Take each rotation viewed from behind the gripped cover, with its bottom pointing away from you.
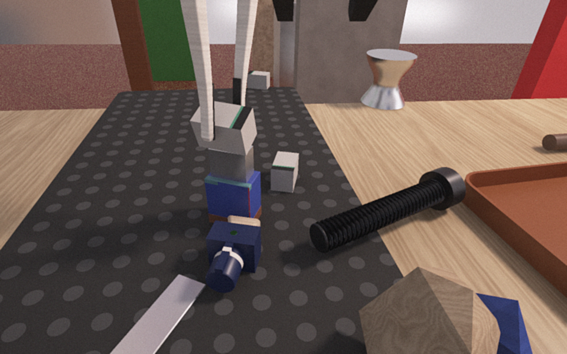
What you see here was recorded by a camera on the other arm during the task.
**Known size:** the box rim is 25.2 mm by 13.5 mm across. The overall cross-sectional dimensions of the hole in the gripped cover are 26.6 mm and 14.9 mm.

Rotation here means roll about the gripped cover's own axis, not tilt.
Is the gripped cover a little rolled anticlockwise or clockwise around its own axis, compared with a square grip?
Anticlockwise
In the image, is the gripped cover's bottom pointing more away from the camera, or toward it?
Away
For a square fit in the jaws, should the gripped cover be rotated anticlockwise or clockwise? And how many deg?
10° clockwise
